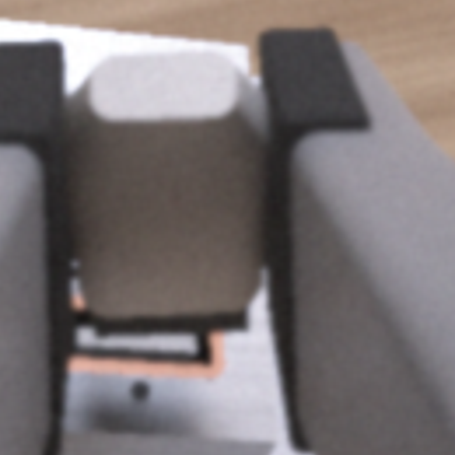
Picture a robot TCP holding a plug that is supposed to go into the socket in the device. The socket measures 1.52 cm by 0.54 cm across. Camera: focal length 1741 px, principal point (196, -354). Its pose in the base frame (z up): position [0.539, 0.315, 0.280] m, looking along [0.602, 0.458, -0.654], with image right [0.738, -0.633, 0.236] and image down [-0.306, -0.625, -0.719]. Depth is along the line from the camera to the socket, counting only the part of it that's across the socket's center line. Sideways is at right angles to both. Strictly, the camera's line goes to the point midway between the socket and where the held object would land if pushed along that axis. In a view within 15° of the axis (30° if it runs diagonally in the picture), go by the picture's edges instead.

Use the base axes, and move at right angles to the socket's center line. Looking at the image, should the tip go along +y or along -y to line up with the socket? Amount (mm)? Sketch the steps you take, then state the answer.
Move right ≈ -1.8 mm, along [0.44, -0.90, 0.00]
Move to the far side ≈ 0.5 mm, along [0.90, 0.44, 0.00]
y: -1.8 × -0.9 + 0.5 × 0.44 = 1.8 mm
So: 1.8 mm +y
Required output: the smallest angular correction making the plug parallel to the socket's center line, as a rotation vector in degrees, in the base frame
[9, 11, 0]
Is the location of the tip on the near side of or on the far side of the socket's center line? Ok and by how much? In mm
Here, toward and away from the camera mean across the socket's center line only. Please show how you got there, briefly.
Tip at (170, 311), socket at (138, 336)
Gap along the axis ≈ 8.1 mm
Pushed straight in, it lands at (152, 349)
Its miss has a component of 4.6 px to the near side
Scale that way ≈ 9.39 px/mm
Offset = 4.6 / 9.39 = 0.5 mm
So: 0.5 mm to the near side
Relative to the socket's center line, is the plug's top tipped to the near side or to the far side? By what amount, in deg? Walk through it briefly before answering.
Tip at (170, 311)
30 mm back along its center line: (165, 144)
If it were straight, that would be at (250, 146)
The difference has a component of 31.2 px to the near side
At about 9.99 px/mm, that's 31.2 / 9.99 = 3.1 mm
Its top leans asin(3.1 / 30) = 6° that way, so its tip points to the far side
So: 6° to the near side
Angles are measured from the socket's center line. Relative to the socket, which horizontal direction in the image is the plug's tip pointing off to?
Right
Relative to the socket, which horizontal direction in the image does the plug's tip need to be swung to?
Left
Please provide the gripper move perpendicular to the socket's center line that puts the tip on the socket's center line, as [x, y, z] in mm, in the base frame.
[-0.3, 1.8, 0.0]
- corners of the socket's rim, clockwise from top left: (64, 305), (210, 315), (213, 367), (63, 358)
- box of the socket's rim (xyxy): [63, 305, 213, 367]
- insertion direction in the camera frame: [-0.24, 0.72, 0.65]
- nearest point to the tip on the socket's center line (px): (156, 298)
